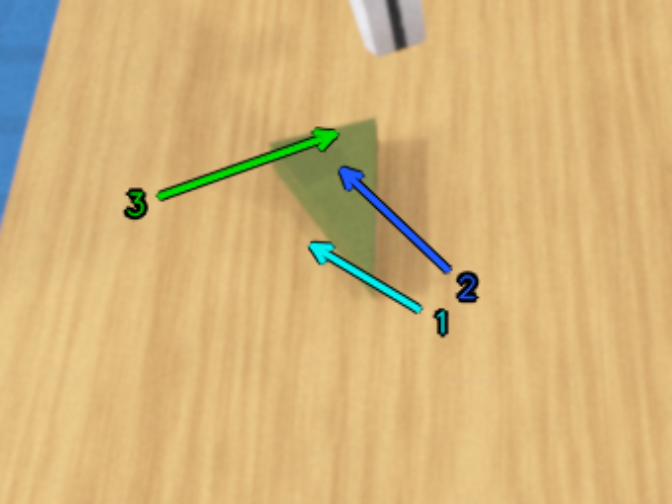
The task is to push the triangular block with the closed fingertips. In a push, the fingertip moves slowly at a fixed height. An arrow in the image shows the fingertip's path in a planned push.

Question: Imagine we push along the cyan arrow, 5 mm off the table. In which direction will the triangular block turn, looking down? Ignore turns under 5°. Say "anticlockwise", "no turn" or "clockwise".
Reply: clockwise
